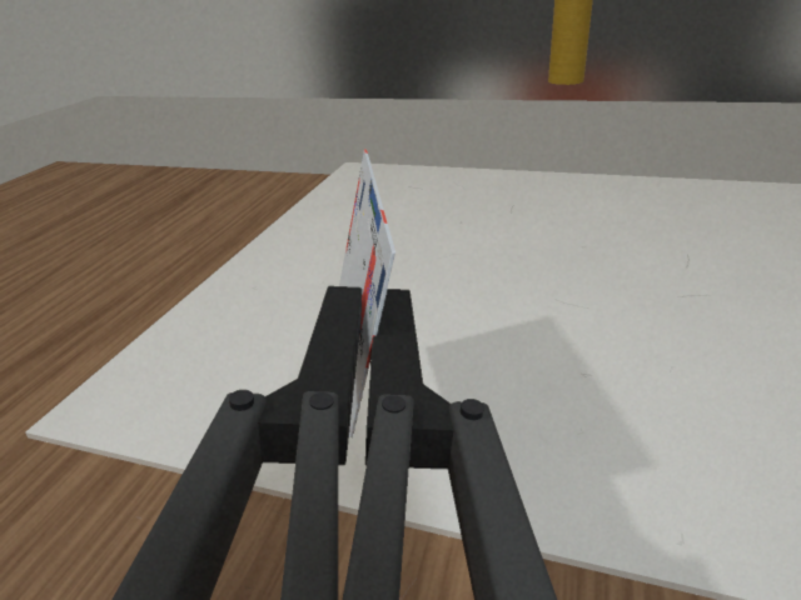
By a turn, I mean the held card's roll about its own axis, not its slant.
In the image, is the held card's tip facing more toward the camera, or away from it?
away
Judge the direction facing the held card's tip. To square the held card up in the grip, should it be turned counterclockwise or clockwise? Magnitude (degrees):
9° clockwise
